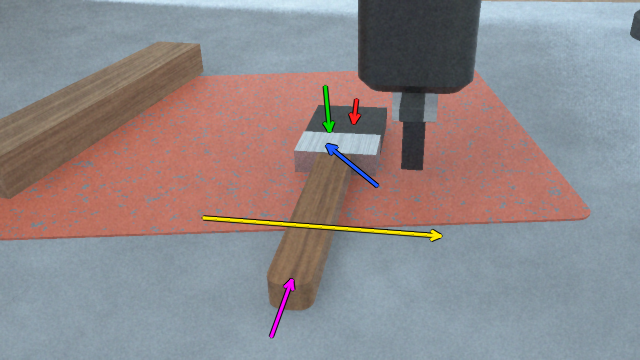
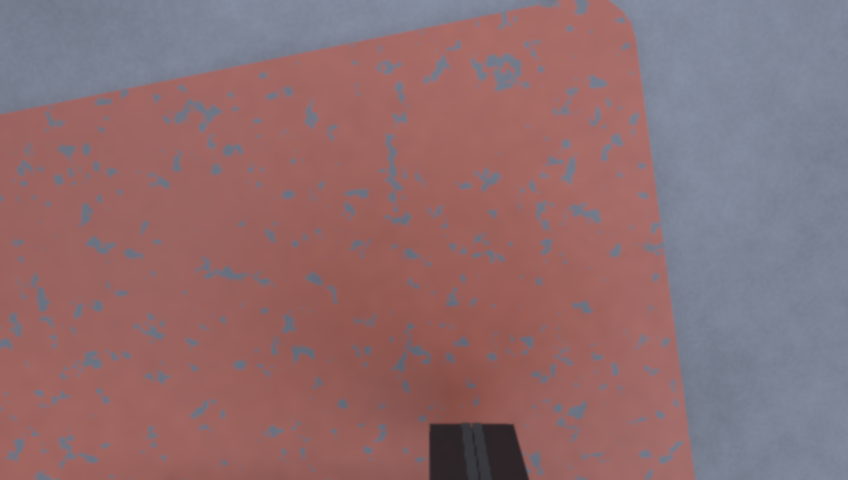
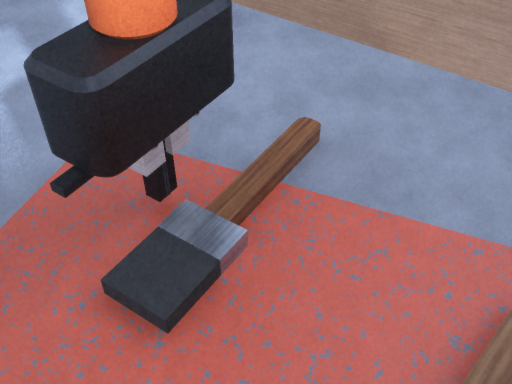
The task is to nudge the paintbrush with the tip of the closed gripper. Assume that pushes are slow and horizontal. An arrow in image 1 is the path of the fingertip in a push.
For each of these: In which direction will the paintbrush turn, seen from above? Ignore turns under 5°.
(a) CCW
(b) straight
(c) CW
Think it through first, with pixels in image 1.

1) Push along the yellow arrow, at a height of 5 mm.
Center of mass: (334, 165)
Path: (203, 217) to (439, 235)
Looking along the push, its line passes 58 mm right of the center of mass.
Pushing on the right turns it counterclockwise.
Answer: a
